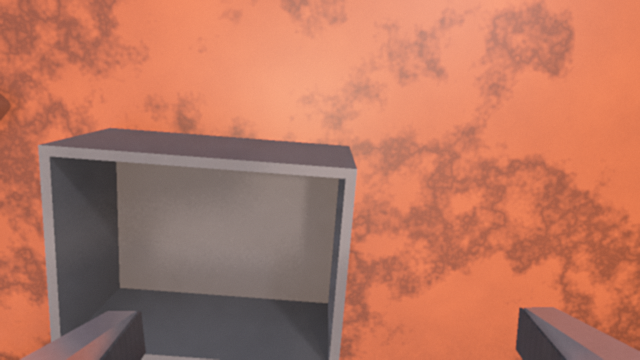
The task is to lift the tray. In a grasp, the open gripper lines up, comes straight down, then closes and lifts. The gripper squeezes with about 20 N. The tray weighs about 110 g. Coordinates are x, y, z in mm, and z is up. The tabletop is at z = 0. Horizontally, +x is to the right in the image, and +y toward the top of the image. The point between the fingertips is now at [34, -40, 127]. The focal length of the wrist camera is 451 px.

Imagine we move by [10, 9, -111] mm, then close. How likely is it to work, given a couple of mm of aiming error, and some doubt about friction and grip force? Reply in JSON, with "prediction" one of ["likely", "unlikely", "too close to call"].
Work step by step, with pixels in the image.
Open fingertips: [255, 185] and [443, 183]
Their height above the table: 16 mm
Way in: clear.
The fingers overlap it by 42 mm from their tips.
Width at the pads: 4 mm
Once gripped, the pads press on it head-on.
Weight: about 110 g
Center of mass: [217, 236], 65 mm horizontally from the middle of where it's gripped
The pads can hold that.
Answer: {"prediction": "likely"}

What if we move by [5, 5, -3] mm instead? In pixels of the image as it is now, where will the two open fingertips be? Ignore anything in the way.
[164, 305] and [534, 302]
